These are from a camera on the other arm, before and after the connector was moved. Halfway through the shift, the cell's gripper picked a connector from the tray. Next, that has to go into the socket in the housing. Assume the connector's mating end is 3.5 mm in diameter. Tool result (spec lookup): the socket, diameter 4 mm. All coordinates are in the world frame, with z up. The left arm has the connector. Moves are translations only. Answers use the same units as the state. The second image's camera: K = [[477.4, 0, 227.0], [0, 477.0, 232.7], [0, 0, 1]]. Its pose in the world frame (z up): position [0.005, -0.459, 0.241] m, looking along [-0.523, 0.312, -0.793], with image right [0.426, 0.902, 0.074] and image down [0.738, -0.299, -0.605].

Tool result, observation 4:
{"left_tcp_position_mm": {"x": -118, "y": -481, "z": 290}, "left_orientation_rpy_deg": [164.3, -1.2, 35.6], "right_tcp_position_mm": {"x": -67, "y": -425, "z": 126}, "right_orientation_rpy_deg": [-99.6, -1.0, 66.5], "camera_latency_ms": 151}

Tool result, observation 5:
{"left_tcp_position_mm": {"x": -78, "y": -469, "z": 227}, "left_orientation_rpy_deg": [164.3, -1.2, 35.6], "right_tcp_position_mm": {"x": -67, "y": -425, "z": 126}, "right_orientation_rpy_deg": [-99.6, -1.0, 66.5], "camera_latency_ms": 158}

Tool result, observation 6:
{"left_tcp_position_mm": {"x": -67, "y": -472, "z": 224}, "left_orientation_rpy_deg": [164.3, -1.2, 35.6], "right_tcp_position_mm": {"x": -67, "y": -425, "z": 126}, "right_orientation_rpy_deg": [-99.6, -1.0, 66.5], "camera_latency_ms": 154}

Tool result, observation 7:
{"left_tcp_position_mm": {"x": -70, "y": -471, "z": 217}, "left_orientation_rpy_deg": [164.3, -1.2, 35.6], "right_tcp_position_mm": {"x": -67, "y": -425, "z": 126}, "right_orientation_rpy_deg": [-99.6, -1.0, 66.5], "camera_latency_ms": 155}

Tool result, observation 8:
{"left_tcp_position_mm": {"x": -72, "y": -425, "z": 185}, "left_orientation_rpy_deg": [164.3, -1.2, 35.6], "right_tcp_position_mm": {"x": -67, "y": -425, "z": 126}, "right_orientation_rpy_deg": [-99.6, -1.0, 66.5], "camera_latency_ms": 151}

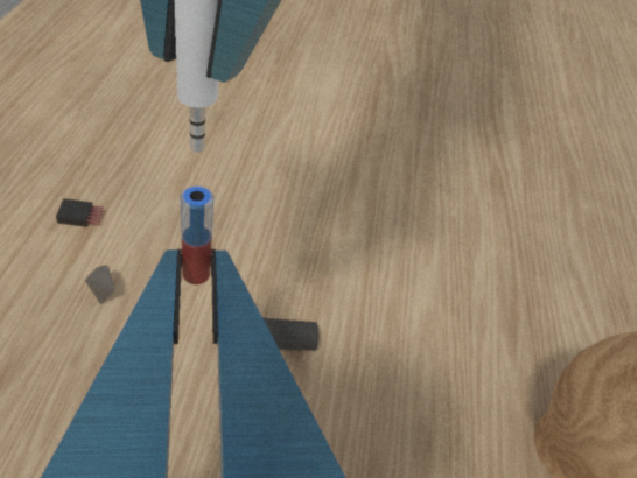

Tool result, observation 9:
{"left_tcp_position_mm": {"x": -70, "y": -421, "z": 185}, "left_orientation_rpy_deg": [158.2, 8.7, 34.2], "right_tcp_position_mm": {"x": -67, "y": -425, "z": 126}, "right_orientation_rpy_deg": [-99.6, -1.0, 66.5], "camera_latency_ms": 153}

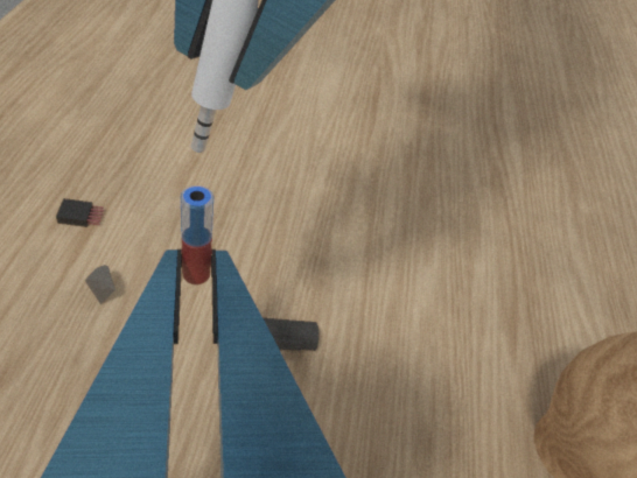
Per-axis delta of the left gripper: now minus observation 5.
{"x": 8, "y": 48, "z": -42}
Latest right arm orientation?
[-99.6, -1.0, 66.5]
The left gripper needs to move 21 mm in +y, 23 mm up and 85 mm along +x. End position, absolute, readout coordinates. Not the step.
{"x": 15, "y": -400, "z": 208}
